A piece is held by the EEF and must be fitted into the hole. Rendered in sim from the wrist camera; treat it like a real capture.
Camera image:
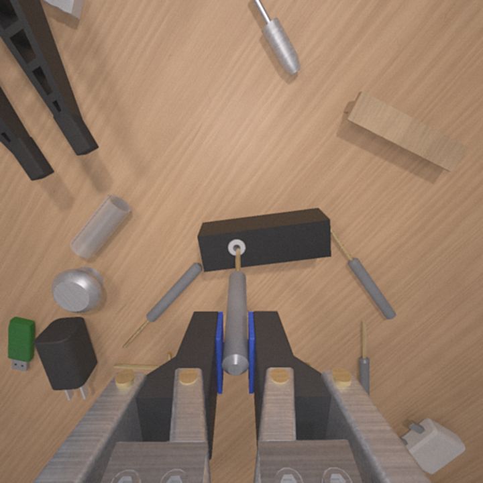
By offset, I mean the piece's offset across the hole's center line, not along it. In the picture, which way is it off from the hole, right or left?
right
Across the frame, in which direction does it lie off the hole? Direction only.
right
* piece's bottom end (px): [238, 248]
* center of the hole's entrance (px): [236, 248]
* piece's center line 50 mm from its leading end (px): [237, 287]
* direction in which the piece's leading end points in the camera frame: [-0.01, -0.36, 0.93]
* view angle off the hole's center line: 21.9 degrees
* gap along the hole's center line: 0.4 mm
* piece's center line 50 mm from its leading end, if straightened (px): [237, 287]
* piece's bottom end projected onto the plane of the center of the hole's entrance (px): [238, 248]
